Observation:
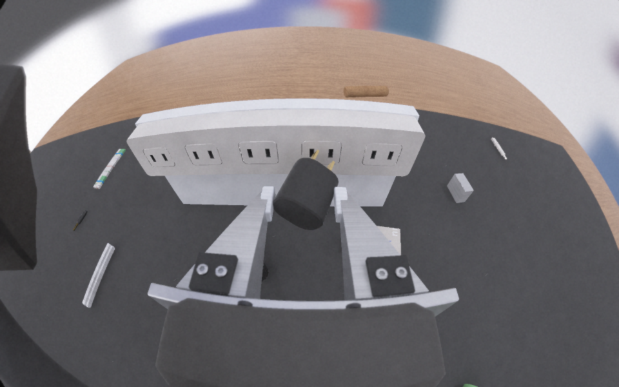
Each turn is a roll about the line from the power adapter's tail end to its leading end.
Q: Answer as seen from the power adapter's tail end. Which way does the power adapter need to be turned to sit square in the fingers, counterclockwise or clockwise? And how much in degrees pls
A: 30° counterclockwise

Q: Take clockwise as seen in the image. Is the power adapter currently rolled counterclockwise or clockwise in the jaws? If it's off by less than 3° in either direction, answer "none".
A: Clockwise

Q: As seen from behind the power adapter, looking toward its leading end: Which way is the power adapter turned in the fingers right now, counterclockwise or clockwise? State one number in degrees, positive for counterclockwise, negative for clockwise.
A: -30
